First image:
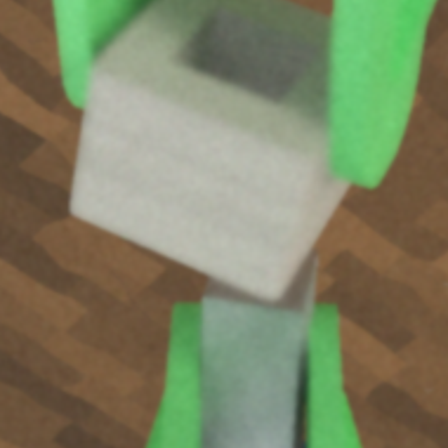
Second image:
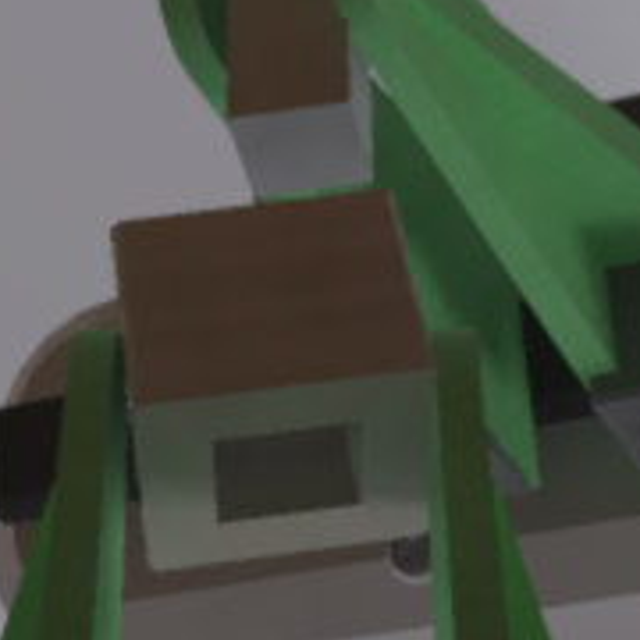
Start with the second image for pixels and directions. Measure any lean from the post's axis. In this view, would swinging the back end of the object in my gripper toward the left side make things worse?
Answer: No
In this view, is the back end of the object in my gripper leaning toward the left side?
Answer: No
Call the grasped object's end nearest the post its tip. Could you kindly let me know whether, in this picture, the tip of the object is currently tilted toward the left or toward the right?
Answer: The tip is tilted toward the left.
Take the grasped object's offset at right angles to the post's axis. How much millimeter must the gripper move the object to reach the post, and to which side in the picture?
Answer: 3 mm to the right
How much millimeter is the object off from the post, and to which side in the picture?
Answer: 3 mm to the left
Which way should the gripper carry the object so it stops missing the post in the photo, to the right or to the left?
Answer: It should carry it to the right.
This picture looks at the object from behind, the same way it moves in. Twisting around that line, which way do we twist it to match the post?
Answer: Counterclockwise.
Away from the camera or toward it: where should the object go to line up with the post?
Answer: Toward it
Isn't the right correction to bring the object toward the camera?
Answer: Yes
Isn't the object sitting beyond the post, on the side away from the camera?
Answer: Yes
